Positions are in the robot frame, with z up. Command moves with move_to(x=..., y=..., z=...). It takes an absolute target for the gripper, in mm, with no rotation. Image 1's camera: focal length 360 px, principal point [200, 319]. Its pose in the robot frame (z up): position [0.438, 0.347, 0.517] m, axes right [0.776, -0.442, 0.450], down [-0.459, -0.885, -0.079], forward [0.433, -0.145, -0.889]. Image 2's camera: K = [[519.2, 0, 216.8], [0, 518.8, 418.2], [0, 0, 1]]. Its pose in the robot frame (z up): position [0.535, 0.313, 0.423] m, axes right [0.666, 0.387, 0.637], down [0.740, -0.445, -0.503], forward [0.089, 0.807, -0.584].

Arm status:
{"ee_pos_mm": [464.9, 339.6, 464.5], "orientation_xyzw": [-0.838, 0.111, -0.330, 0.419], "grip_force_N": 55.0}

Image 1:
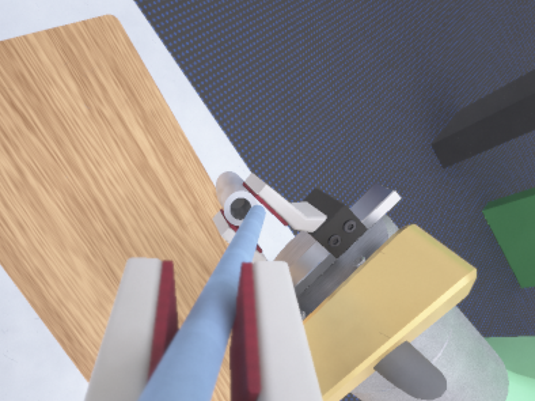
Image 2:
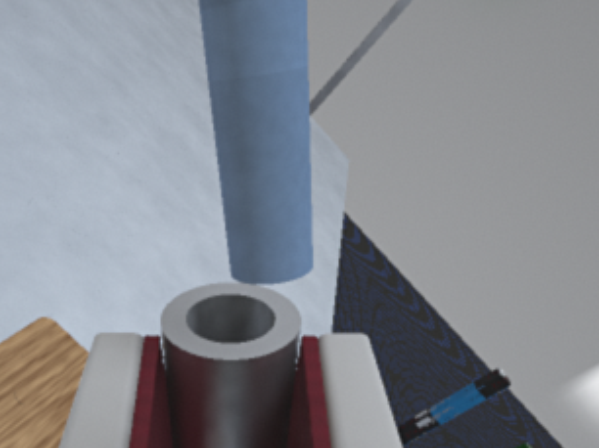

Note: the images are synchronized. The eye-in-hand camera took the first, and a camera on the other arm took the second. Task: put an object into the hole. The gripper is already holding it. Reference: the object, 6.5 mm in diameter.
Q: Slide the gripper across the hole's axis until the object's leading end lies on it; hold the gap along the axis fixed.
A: move_to(x=460.7, y=342.7, z=462.1)
